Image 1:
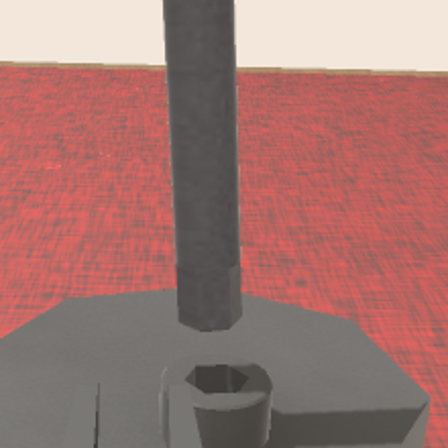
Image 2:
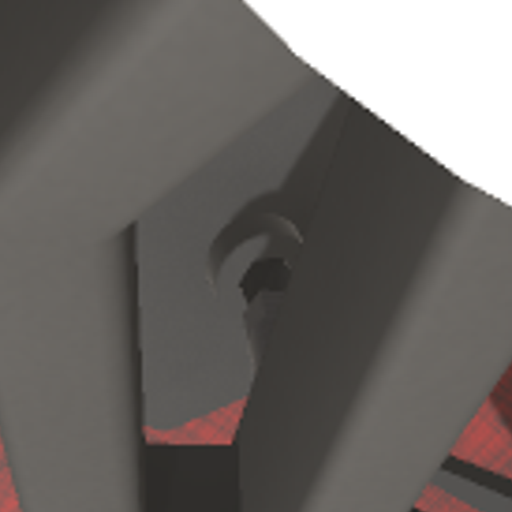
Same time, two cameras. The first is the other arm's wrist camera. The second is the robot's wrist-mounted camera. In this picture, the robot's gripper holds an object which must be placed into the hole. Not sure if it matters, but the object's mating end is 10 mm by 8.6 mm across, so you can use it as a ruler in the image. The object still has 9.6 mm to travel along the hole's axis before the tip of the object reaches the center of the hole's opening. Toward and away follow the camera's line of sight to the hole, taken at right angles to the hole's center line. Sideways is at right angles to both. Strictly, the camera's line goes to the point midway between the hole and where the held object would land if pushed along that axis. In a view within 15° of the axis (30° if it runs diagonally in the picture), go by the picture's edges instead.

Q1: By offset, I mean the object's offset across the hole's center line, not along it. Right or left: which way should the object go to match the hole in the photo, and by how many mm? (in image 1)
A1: Right, 1.5 mm

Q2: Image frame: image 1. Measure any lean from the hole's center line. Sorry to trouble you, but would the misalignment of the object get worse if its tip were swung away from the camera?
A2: No

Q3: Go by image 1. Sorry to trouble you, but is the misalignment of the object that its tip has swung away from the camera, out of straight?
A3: No

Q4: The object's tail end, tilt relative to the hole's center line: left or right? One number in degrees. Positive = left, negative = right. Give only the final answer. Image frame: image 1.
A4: 5

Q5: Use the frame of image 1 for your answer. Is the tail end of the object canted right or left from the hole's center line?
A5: left
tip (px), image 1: (210, 322)
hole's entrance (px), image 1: (216, 378)
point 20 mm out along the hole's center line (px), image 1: (223, 262)
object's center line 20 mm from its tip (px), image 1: (205, 196)
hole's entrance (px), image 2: (267, 284)
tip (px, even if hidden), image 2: (271, 313)
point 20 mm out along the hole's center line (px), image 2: (294, 336)
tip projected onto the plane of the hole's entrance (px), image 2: (259, 289)
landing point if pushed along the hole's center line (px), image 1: (207, 377)

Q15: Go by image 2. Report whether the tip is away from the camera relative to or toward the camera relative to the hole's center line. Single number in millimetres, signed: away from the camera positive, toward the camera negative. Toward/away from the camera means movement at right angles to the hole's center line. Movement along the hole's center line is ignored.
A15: 0.1

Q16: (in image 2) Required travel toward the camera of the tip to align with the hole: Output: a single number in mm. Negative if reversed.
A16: 0.1
